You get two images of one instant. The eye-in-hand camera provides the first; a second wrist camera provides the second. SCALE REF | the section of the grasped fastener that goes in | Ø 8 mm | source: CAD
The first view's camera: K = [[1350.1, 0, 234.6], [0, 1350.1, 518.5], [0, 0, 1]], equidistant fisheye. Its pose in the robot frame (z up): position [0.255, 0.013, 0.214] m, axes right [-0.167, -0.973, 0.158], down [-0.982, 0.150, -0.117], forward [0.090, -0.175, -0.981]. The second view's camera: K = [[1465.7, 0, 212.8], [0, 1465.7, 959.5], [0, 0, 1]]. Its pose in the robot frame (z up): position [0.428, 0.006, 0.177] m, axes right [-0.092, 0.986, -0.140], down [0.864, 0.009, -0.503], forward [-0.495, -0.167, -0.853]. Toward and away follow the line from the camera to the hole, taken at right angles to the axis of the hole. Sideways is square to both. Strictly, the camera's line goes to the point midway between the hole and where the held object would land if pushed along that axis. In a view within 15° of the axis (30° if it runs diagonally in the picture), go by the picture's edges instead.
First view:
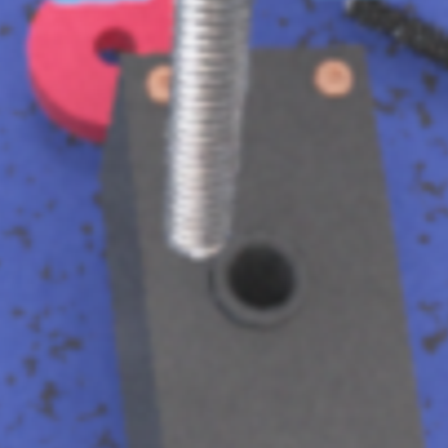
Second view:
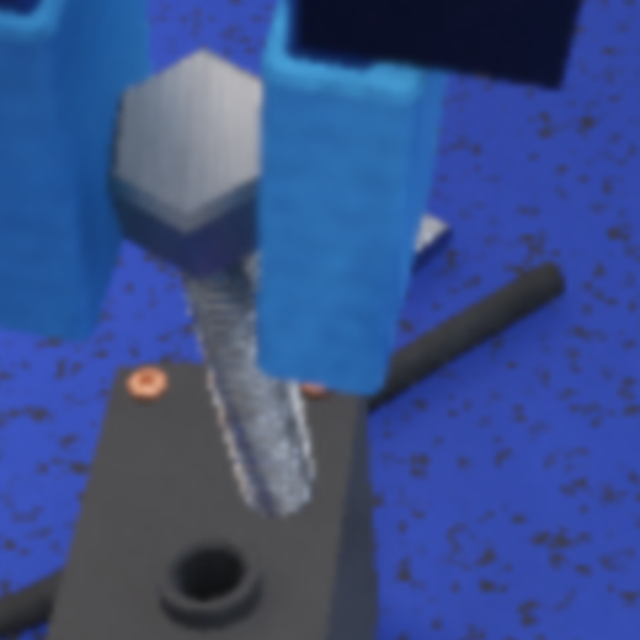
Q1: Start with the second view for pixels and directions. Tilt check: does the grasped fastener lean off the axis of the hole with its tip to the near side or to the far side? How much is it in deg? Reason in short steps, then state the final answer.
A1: If it were straight, the grasped fastener would be seen about 49° from end-on
It's seen about 26° from end-on
Its upper end leans 49 - 26 = 23° to the near side, so its tip points to the far side
So: far side, 23 degrees
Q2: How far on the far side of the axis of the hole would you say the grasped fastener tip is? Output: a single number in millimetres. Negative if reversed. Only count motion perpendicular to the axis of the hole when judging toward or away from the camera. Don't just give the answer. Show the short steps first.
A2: The second view: tip at x=279, y=484, hole at x=207, y=570
The first view: tip at x=196, y=232, hole at x=262, y=275
Let g be the gap along the axis, d the offset away from the second view's camera, and s the offset to the right in the second view
s ≈ 9.6 mm
In the second view it looks 7.4 mm out along the axis: 0.72 g + 0.69 d - 0.03 s = 7.4
In the first view it looks 0.3 mm out along the axis: 0.34 g - 0.59 d - 0.73 s = 0.3
Solving: g = 14.5 mm, d = -4.0 mm
So: -4.0
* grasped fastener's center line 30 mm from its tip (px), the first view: x=210, y=37
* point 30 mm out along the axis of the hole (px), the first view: x=312, y=195
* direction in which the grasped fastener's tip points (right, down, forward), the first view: [-0.07, 0.49, 0.87]
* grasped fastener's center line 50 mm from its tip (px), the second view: x=207, y=192
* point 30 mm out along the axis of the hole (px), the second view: x=166, y=357
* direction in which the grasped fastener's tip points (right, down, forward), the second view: [0.15, 0.13, 0.98]
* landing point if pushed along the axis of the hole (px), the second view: x=291, y=581
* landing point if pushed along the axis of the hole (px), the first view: x=181, y=269
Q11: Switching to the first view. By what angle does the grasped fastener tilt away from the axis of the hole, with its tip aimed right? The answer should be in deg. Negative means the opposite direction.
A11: 14
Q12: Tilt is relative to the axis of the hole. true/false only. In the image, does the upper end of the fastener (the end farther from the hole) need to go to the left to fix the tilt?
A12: false
